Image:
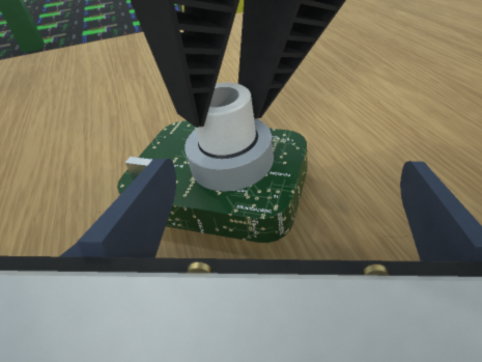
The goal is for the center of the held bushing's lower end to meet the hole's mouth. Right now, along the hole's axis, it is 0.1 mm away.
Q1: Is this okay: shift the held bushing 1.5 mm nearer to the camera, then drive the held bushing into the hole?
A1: Yes. It's already straight, so go ahead.
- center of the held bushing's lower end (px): [227, 136]
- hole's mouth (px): [228, 138]
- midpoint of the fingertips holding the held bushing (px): [221, 116]
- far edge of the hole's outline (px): [225, 122]
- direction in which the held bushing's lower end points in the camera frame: [0.06, 0.82, 0.57]
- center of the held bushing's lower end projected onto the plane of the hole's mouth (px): [227, 136]
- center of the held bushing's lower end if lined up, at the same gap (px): [228, 138]
